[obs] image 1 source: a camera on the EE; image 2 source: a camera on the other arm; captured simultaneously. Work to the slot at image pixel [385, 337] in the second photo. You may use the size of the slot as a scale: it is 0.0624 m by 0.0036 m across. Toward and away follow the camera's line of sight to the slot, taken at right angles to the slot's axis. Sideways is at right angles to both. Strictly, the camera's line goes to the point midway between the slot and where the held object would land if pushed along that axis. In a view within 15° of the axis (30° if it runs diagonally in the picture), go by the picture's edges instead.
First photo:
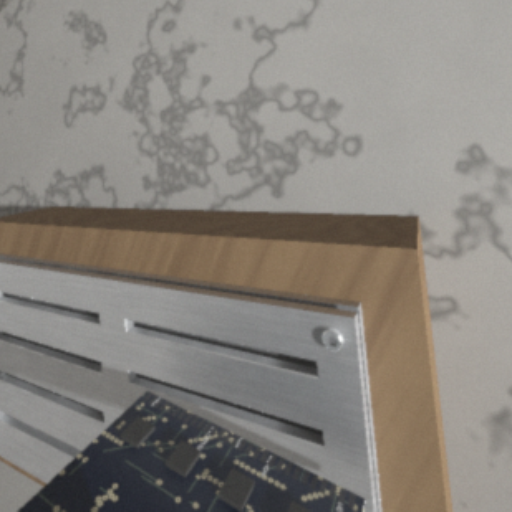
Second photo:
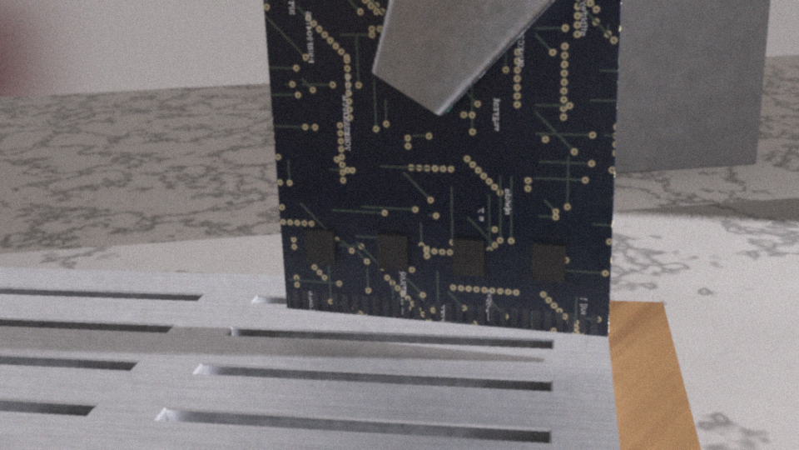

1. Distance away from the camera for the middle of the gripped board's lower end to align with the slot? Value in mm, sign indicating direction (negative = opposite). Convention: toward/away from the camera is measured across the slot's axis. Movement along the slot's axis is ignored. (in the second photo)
+4
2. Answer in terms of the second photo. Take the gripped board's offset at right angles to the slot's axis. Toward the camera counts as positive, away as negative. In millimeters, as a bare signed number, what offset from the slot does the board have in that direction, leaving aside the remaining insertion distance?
4
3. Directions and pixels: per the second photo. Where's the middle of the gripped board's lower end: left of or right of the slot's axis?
right
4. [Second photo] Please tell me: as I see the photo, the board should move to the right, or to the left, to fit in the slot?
To the left
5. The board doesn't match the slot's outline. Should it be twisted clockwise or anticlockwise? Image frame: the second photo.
anticlockwise
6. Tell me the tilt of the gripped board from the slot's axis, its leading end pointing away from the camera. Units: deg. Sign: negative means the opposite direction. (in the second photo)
0
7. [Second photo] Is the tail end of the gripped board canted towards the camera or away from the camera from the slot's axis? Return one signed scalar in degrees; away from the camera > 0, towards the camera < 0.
0
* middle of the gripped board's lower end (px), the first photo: [239, 438]
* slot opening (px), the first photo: [211, 403]
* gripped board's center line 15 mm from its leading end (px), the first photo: [209, 487]
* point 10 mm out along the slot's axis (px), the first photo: [192, 428]
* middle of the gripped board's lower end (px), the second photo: [440, 320]
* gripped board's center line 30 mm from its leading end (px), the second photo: [436, 161]
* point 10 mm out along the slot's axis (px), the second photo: [383, 288]
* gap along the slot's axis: 5 mm
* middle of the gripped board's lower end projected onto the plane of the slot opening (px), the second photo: [440, 345]
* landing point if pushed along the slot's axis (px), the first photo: [247, 425]
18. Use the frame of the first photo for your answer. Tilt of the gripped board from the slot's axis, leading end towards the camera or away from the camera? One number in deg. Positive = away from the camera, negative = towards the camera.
0
